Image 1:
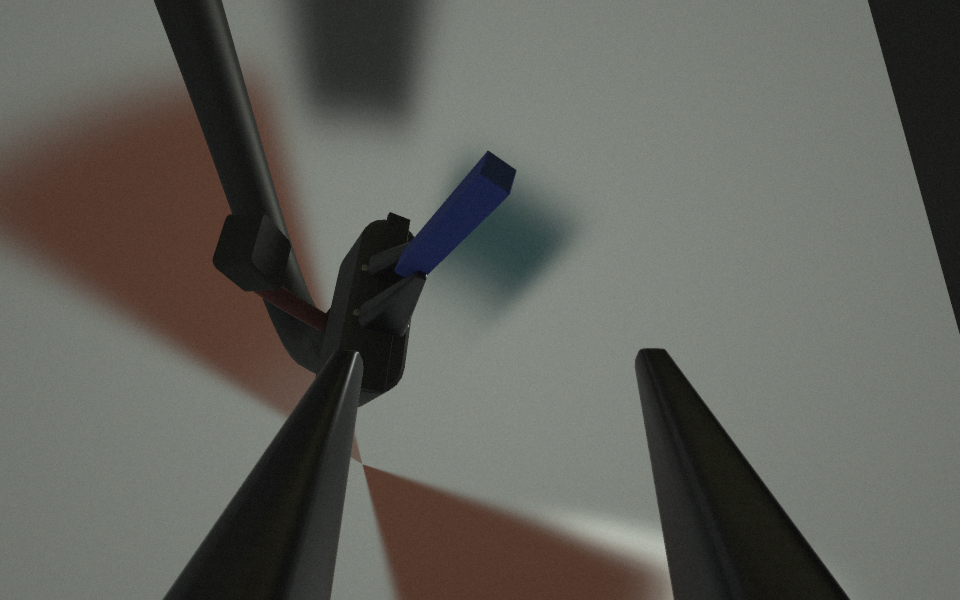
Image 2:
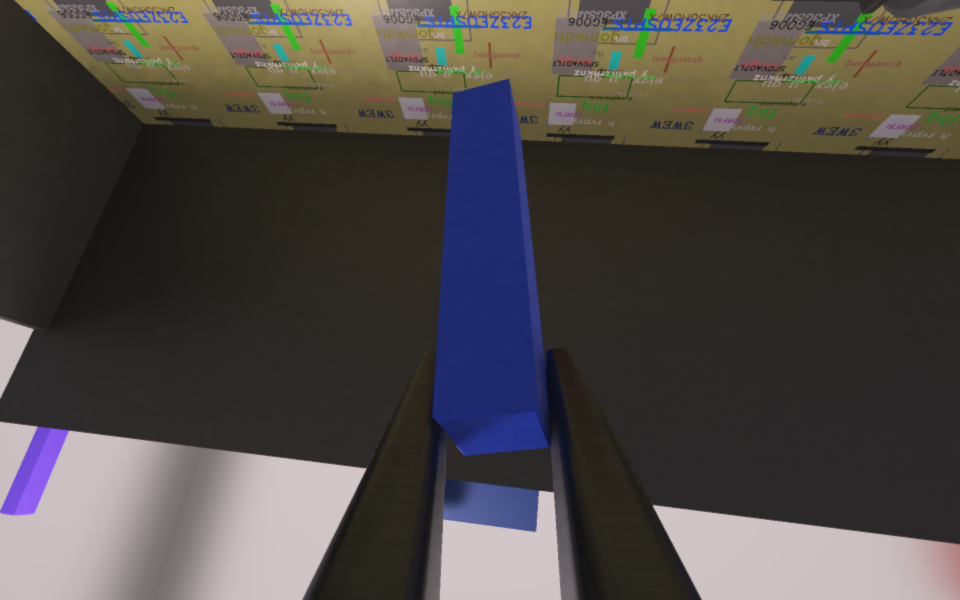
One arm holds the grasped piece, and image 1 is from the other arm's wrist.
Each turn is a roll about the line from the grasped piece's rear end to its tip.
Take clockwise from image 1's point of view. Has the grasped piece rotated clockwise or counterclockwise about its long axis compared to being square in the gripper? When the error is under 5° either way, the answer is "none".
Clockwise
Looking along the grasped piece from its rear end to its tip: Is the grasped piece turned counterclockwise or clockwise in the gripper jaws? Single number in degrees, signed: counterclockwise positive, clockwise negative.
+12.6
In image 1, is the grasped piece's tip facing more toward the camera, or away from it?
Toward
